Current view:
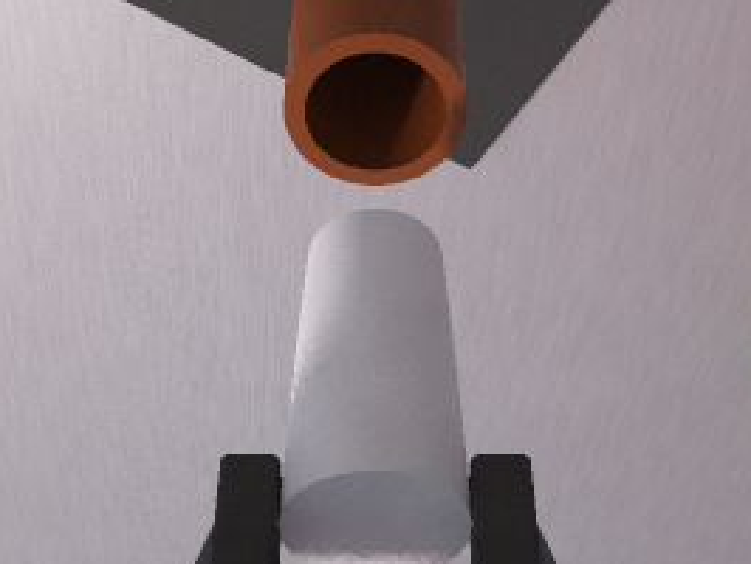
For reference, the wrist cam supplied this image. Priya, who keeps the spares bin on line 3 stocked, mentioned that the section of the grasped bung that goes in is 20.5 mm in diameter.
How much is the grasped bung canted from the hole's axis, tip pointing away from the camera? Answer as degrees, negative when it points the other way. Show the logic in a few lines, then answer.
If it were straight, the grasped bung would be seen about 43° from end-on
It's seen about 43° from end-on
Its back end leans 43 - 43 = 0°
So: 0
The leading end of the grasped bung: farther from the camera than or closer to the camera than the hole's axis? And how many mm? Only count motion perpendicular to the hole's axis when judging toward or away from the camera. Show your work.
Tip at [375, 259], hole at [375, 113]
Gap along the axis ≈ 26.6 mm
Pushed straight in, it lands at [375, 141]
Its miss has a component of 27.4 px farther from the camera
Scale that way ≈ 5.44 px/mm
Offset = 27.4 / 5.44 = 5.0 mm
So: 5.0 mm farther
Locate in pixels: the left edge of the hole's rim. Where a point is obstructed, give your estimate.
[304, 113]
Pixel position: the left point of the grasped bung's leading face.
[308, 259]
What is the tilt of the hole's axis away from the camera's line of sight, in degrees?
36
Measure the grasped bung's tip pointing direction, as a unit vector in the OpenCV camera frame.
[0.00, -0.74, 0.68]
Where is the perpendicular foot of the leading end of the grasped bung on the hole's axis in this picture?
[375, 232]
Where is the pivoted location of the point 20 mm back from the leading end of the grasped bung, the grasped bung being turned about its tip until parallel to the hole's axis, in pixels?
[375, 368]
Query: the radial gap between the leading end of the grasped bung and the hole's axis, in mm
5.0
